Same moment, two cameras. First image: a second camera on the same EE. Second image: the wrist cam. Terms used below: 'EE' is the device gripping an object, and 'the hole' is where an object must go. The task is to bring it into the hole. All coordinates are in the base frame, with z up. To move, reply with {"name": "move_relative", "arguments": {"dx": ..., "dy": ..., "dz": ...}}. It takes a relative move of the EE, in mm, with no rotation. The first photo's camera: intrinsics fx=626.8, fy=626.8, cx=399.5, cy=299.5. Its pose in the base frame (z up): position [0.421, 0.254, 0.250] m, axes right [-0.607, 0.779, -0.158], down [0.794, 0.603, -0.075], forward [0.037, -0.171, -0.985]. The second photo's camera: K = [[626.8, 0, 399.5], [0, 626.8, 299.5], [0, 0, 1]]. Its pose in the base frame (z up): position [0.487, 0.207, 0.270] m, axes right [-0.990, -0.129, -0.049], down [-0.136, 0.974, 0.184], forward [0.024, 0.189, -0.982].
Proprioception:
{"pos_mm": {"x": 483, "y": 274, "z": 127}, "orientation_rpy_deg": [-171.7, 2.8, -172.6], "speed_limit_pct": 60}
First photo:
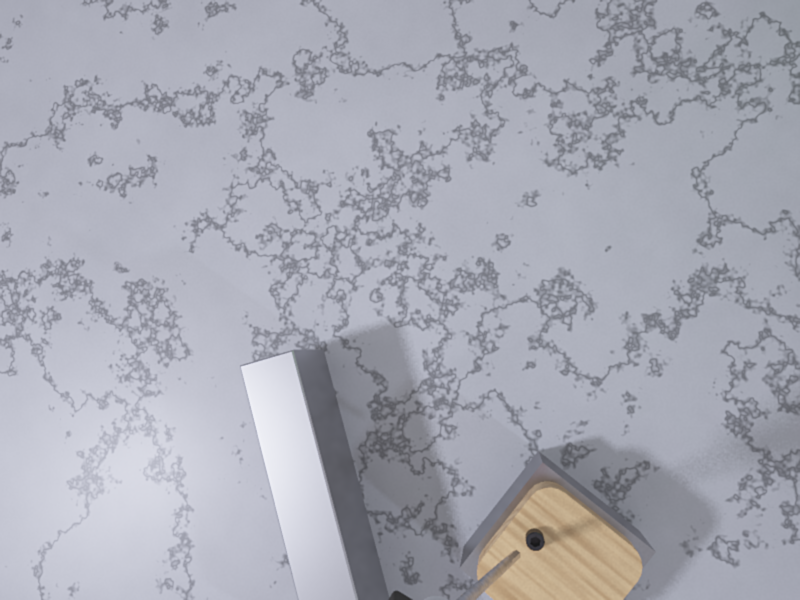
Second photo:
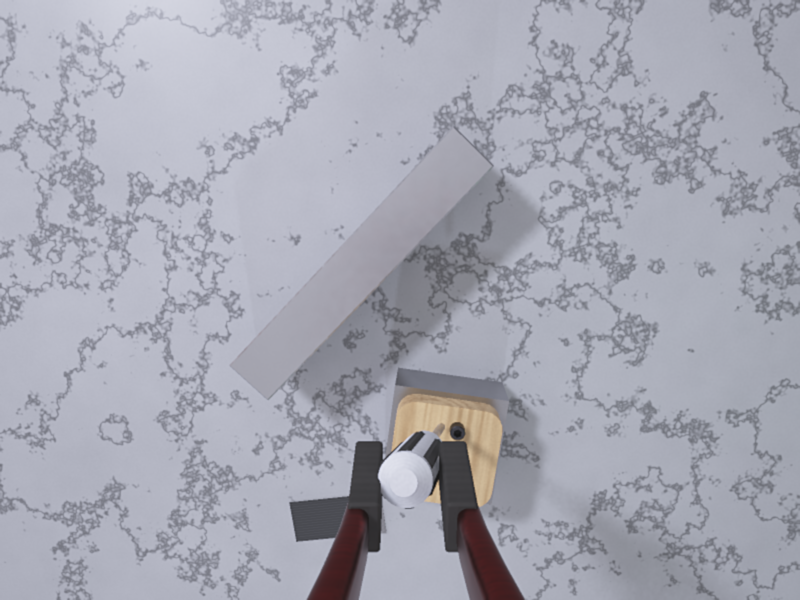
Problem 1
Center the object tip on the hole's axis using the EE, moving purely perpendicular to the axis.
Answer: {"name": "move_relative", "arguments": {"dx": -7, "dy": 2, "dz": 0}}
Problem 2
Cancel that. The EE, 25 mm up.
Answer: {"name": "move_relative", "arguments": {"dx": 0, "dy": 0, "dz": 25}}
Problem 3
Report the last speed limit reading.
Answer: 60%
